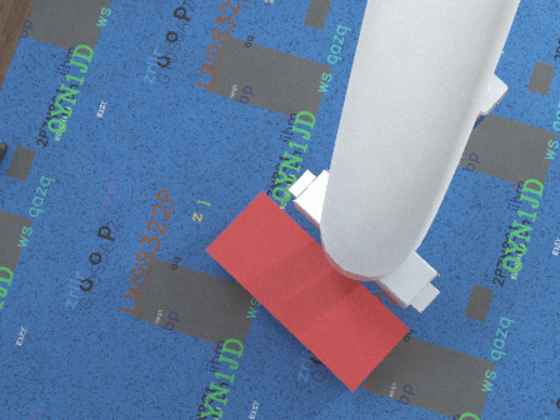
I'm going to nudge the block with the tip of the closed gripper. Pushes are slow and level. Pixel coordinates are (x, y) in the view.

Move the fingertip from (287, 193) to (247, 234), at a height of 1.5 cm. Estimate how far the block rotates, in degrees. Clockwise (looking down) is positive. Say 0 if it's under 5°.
-20
